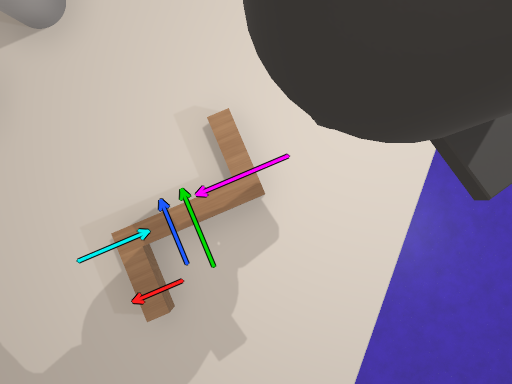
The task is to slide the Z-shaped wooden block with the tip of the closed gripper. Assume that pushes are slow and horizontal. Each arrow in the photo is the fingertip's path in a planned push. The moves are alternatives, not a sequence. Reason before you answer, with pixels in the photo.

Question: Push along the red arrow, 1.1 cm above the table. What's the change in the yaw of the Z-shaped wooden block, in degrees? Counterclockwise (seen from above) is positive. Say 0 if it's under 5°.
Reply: Center of mass: (190, 213)
Path: (181, 280) to (133, 301)
Looking along the push, its line passes 6.1 cm left of the center of mass.
Pushing on the left turns it clockwise.
Answer: -11

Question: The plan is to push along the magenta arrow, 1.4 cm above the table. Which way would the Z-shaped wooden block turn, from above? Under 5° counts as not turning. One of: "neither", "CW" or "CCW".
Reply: Center of mass: (190, 213)
Path: (287, 156) to (197, 194)
Looking along the push, its line passes 1.5 cm right of the center of mass.
Pushing on the right turns it counterclockwise.
Answer: CCW
